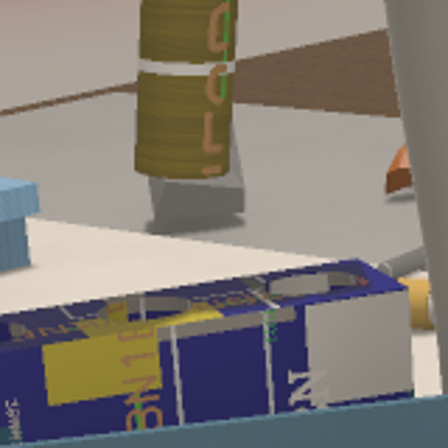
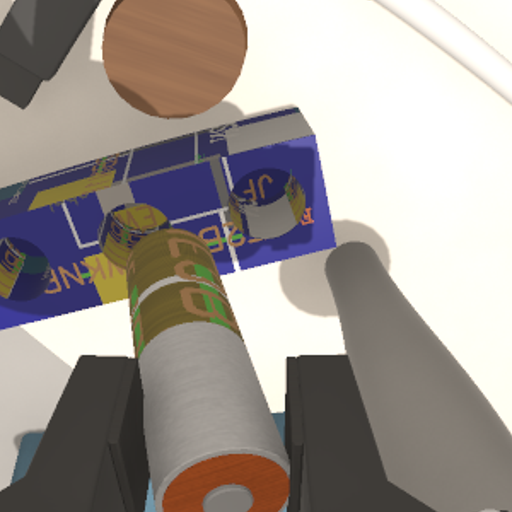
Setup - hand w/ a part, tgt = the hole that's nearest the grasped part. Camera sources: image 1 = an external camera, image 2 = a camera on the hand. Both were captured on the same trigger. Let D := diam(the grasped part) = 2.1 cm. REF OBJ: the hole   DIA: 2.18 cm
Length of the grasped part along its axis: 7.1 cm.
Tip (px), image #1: [181, 172]
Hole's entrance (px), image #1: [144, 308]
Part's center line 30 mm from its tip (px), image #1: [188, 32]
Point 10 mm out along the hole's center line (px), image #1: [140, 264]
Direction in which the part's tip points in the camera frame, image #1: [-0.01, 0.93, 0.36]
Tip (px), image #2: [169, 267]
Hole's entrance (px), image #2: [135, 238]
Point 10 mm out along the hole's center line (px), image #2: [133, 255]
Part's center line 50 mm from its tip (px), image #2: [203, 409]
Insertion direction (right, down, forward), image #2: [-0.11, -0.49, 0.86]
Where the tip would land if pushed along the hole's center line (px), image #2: [172, 216]
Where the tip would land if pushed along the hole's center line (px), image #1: [192, 297]

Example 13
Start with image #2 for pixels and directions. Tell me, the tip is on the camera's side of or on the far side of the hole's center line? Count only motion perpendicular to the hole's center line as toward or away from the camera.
Camera's side

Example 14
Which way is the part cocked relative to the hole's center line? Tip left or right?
Left

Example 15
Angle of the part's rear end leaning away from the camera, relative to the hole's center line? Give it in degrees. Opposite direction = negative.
-2

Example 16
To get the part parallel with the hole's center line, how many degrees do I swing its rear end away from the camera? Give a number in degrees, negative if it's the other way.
2
